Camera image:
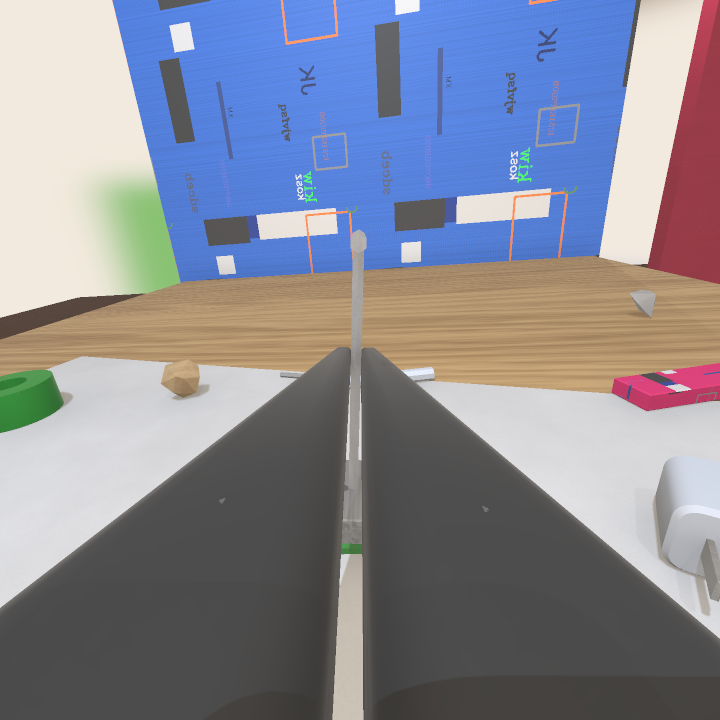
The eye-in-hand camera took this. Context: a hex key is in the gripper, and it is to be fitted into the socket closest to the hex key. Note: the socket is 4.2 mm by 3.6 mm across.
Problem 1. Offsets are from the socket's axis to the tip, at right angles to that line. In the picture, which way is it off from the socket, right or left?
right
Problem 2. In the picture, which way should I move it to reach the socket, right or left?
left
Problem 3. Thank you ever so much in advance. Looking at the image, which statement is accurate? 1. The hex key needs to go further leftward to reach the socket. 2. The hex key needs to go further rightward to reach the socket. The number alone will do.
1
